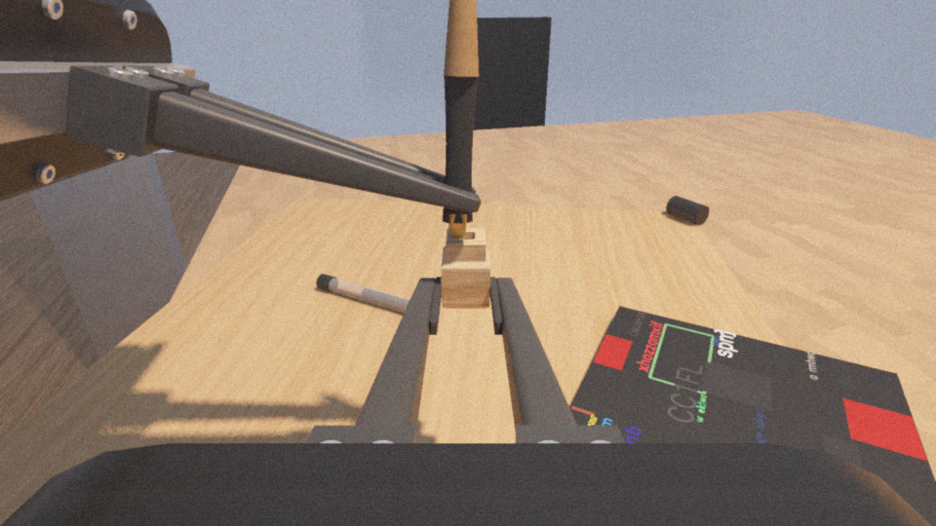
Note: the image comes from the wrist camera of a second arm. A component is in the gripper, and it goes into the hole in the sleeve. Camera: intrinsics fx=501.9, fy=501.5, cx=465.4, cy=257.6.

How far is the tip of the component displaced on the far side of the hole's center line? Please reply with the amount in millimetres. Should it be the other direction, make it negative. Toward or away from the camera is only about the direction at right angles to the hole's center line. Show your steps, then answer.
Tip at [457, 236], hole at [465, 235]
Gap along the axis ≈ 0.3 mm
Pushed straight in, it lands at [457, 237]
Its miss has a component of 1.5 px toward the camera
Scale that way ≈ 1.29 px/mm
Offset = 1.5 / 1.29 = 1.2 mm
So: -1.2
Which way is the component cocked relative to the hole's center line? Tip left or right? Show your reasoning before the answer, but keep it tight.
Tip at [457, 236]
50 mm back along its center line: [461, 69]
If it were straight, that would be at [455, 70]
The difference has a component of 5.5 px right
At about 3.6 px/mm, that's 5.5 / 3.6 = 1.5 mm
Its back end leans asin(1.5 / 50) = 2° that way, so its tip points left
So: left
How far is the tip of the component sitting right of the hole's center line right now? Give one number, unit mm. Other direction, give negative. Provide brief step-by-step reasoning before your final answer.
Tip at [457, 236], hole at [465, 235]
Gap along the axis ≈ 0.3 mm
Pushed straight in, it lands at [457, 237]
Its miss has a component of 8.8 px left
Scale that way ≈ 3.11 px/mm
Offset = 8.8 / 3.11 = 2.8 mm
So: -2.8
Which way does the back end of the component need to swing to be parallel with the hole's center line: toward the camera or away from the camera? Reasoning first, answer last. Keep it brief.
If it were straight, the component would be seen about 66° from end-on
It's seen about 70° from end-on
Its back end leans 70 - 66 = 4° away from the camera, so its tip points toward the camera
So: toward
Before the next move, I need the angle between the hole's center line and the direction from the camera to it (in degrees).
66
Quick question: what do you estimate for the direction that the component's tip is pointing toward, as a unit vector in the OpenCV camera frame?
[-0.03, 0.92, 0.38]
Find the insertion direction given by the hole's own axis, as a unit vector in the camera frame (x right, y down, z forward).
[0.00, 0.89, 0.45]
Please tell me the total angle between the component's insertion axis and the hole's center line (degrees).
5
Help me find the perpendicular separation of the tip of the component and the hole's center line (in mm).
3.1
